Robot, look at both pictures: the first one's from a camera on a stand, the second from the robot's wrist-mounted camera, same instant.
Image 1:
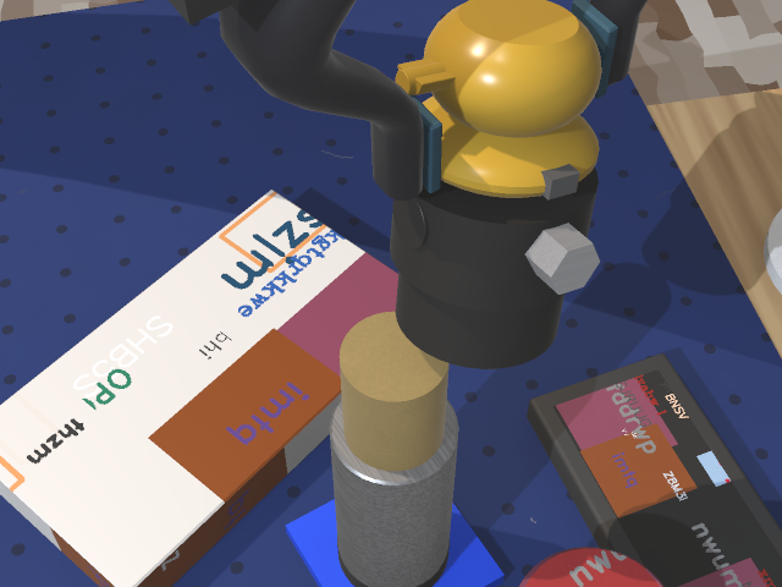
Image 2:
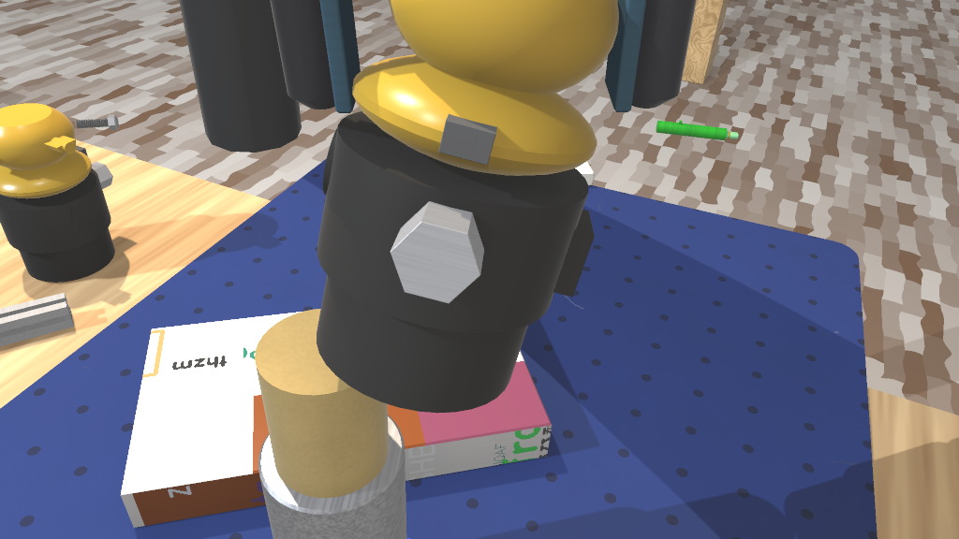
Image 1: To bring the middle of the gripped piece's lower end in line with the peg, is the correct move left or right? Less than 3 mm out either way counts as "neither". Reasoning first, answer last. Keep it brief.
Leading end at [476, 316], peg at [394, 355]
Gap along the axis ≈ 5.1 mm
Pushed straight on, it lands at [475, 331]
Its miss has a component of 79.3 px right
Scale that way ≈ 4.62 px/mm
Offset = 79.3 / 4.62 = 17.2 mm
=> left
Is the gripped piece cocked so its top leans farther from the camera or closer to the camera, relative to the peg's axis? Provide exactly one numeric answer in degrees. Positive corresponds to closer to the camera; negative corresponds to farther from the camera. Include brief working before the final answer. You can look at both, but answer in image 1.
If it were straight, the gripped piece would be seen about 37° from end-on
It's seen about 52° from end-on
Its top leans 52 - 37 = 15° farther from the camera, so its leading end points closer to the camera
=> -15
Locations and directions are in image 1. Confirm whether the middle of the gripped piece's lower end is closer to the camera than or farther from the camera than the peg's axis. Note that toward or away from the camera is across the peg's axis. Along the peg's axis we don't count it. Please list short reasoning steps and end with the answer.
Image 1: leading end at [476, 316], peg at [394, 355]
Image 2: leading end at [415, 349], peg at [320, 348]
Let g be the gap along the axis, d the offset away from image 1's camera, and s the offset to the right in image 1
s ≈ 17.1 mm
In image 1 it looks 8.4 mm out along the axis: 0.58 g + 0.82 d - 0.05 s = 8.4
In image 2 it looks 16.3 mm across the axis (right is positive): 0.81 d + 0.59 s = 16.3
Solving: g = 5.1 mm, d = 7.7 mm
=> farther
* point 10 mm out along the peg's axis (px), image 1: [394, 327]
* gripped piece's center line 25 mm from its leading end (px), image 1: [490, 219]
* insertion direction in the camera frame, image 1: [0.00, 0.62, 0.79]
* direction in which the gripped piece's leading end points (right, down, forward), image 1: [-0.07, 0.80, 0.60]
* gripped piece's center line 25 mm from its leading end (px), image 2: [448, 223]
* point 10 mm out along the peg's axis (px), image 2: [315, 307]
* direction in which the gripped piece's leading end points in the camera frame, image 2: [-0.25, 0.87, 0.42]
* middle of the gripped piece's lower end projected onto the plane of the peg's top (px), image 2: [416, 370]
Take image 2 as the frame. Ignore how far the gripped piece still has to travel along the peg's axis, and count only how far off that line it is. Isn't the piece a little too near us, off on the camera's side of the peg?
Yes
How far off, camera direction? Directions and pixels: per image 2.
7.9 mm too close to the camera.
